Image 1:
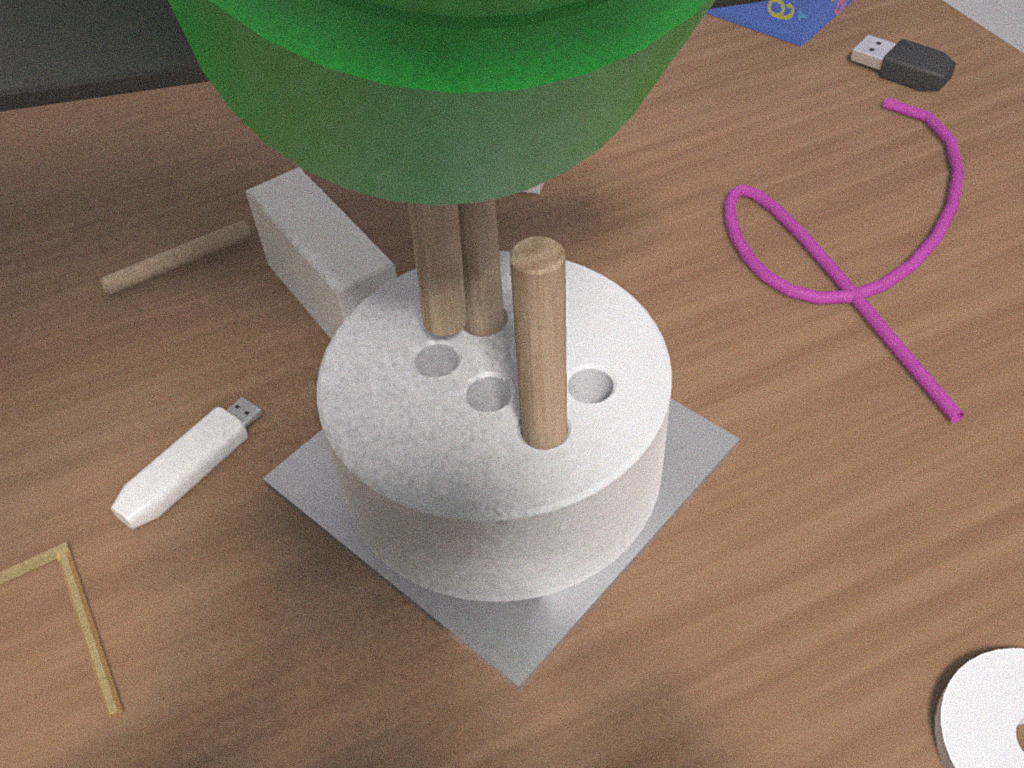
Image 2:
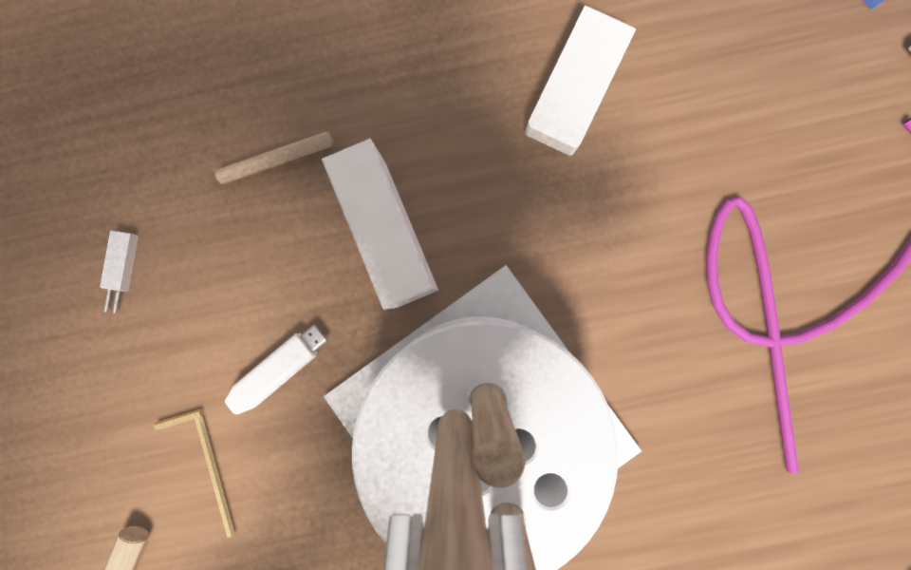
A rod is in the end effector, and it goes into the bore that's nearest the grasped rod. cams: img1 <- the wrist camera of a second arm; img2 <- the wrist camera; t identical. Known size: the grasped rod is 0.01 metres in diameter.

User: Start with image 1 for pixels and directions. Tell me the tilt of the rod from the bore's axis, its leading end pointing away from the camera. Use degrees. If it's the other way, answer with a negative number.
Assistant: 0
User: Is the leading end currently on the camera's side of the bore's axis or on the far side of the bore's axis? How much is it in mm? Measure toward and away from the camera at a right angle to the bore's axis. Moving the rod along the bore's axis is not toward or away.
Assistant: far side, 4.4 mm
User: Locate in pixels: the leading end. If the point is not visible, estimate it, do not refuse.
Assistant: (445, 321)
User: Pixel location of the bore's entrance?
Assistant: (436, 358)
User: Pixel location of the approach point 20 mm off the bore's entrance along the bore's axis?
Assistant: (426, 295)
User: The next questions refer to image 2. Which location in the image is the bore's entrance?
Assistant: (444, 433)
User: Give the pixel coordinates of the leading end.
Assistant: (455, 426)
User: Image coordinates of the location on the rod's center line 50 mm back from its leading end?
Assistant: (455, 506)
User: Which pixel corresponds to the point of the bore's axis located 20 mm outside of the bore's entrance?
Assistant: (440, 456)
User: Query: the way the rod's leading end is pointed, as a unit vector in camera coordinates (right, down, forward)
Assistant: [0.00, 0.03, 1.00]
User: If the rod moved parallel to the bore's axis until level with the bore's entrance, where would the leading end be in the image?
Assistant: (456, 419)
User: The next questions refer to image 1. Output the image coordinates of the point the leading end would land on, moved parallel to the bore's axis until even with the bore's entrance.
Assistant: (448, 342)
